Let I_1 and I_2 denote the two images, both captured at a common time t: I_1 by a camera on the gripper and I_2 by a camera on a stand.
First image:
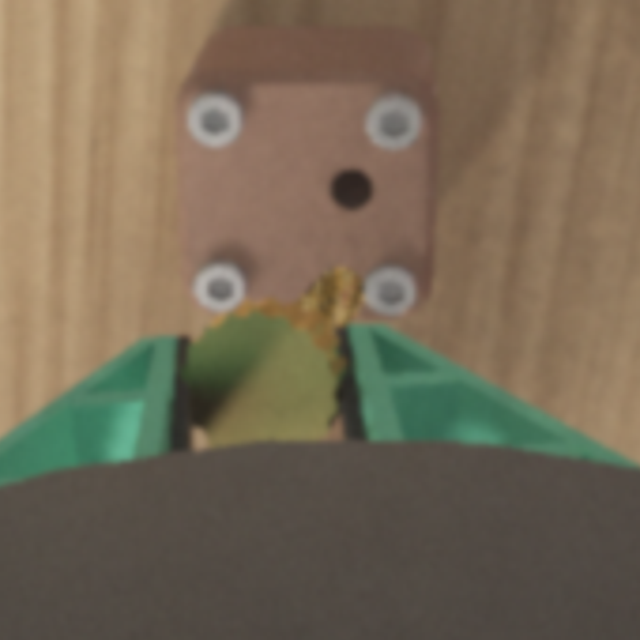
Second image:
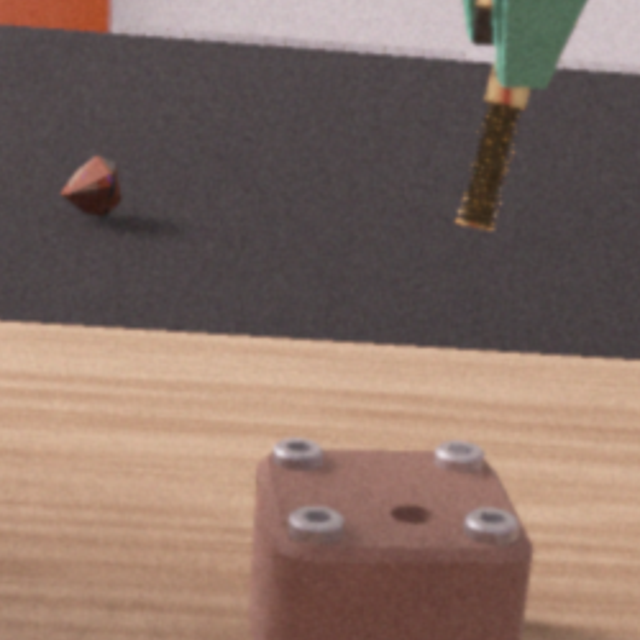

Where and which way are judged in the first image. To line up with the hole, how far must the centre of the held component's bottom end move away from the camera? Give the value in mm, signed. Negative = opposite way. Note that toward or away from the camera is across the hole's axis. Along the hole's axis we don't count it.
4.2
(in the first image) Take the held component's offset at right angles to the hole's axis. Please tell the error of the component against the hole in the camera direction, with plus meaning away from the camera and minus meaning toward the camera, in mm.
-4.2 mm
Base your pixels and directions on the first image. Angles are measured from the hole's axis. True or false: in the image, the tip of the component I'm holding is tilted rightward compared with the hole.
True
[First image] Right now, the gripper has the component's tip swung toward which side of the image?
Right
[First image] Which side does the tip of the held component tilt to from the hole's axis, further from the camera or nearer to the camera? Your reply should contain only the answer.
Further
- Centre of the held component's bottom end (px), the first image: (341, 291)
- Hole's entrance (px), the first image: (351, 189)
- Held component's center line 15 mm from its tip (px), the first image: (303, 336)
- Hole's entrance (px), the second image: (412, 514)
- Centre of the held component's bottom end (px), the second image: (475, 226)
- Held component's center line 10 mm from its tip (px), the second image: (495, 143)
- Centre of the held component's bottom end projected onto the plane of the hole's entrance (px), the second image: (444, 514)
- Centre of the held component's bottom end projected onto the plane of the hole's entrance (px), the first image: (350, 157)
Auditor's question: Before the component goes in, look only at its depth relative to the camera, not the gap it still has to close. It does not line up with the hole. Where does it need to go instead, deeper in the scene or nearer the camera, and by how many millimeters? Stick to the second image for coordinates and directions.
Nearer the camera, 1.0 mm
